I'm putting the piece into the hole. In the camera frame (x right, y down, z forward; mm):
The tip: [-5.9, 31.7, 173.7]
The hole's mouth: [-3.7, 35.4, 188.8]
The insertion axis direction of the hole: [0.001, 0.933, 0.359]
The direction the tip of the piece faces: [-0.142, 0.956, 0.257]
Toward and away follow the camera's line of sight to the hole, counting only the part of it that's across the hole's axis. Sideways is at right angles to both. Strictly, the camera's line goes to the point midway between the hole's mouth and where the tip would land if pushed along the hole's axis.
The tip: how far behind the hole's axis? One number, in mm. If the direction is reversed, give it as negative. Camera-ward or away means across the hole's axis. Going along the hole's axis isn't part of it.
-13
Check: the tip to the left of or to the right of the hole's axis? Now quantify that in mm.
Left, 3 mm
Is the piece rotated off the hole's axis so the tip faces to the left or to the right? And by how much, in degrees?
Left, 8°
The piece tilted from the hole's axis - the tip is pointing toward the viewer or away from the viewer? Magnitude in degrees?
Toward, 6°
